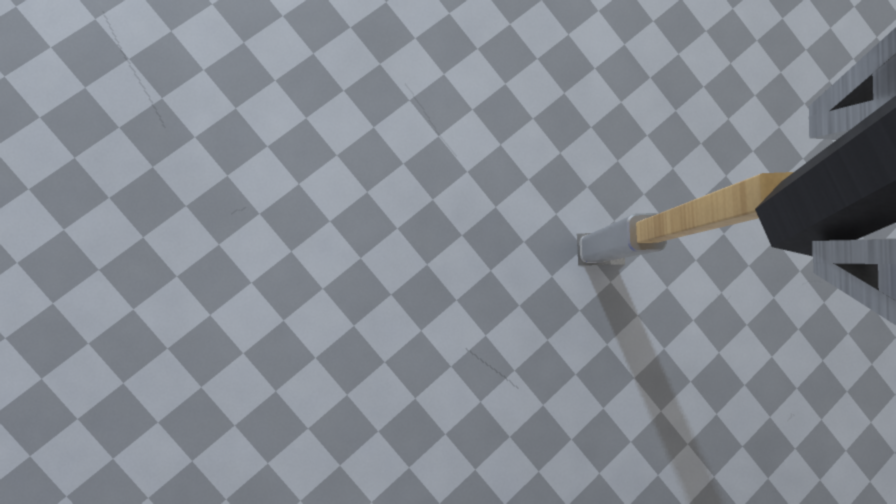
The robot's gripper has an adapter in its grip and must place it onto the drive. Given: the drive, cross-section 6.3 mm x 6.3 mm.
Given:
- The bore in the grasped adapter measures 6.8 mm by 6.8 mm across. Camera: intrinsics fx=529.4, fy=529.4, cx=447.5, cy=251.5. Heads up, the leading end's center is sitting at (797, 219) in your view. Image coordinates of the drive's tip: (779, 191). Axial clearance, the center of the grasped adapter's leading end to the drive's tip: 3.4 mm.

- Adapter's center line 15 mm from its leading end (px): (858, 183)
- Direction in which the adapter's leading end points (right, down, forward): [0.09, 0.26, 0.96]
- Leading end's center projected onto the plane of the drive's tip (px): (784, 221)
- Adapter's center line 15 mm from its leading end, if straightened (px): (865, 205)
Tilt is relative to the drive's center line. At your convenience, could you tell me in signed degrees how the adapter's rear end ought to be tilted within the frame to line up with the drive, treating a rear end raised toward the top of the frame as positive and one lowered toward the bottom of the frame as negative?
-12°
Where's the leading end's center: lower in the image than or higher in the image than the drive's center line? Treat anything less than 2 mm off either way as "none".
Lower
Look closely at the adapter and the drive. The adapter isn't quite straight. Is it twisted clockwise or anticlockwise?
anticlockwise
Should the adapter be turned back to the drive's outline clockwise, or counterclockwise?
clockwise
